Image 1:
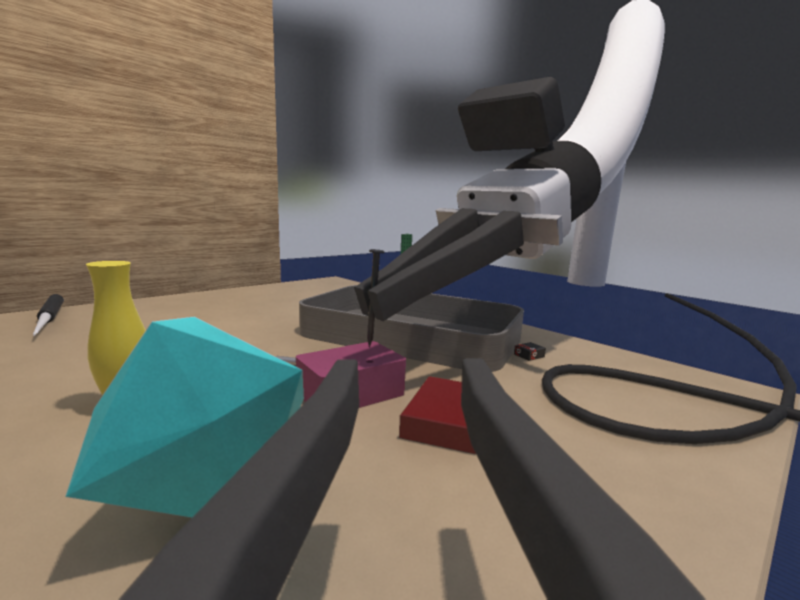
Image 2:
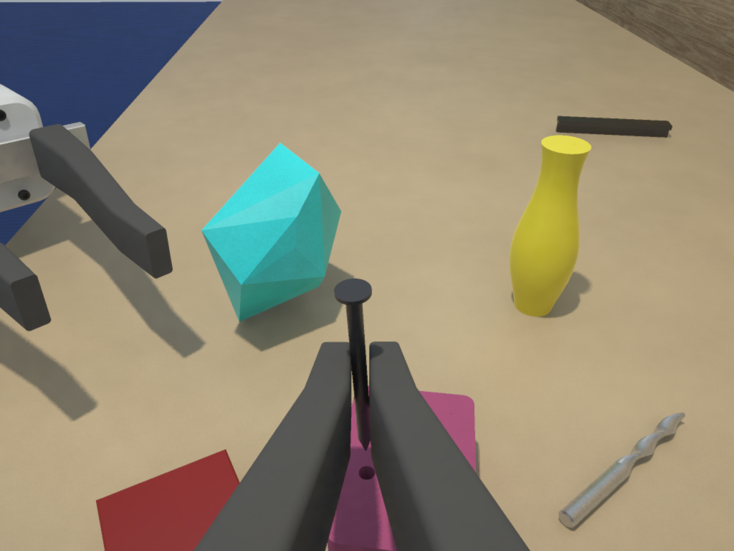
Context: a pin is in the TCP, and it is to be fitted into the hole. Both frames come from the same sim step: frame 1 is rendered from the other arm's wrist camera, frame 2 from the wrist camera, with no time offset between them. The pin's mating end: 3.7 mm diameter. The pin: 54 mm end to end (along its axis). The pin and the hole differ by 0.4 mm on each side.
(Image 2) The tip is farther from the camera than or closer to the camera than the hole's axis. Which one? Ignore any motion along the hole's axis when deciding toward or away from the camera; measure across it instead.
Farther
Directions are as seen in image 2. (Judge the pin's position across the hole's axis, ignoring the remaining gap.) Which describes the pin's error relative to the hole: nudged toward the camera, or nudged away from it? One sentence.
It's nudged away from the camera.
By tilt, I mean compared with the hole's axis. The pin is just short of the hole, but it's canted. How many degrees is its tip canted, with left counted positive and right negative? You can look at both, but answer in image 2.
-3°
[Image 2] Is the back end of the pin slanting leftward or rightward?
It slants leftward.
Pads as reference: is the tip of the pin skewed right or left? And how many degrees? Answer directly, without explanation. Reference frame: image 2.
Right, 3°
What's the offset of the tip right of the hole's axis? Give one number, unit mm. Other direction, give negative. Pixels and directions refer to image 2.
-0.3
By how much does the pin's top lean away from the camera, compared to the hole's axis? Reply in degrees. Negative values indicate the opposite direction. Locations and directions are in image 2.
-1
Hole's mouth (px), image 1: (369, 361)
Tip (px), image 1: (369, 347)
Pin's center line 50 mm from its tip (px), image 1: (376, 258)
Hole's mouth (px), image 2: (366, 472)
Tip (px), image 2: (365, 449)
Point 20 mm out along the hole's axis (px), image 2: (367, 423)
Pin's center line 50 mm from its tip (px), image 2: (354, 305)
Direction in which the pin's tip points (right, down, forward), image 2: [0.05, 0.80, 0.59]
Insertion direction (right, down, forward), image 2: [0.00, 0.82, 0.57]
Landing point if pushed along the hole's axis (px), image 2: (365, 470)
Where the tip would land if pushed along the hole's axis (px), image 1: (369, 361)
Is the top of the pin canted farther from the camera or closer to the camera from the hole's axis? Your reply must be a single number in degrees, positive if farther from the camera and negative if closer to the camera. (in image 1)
-1
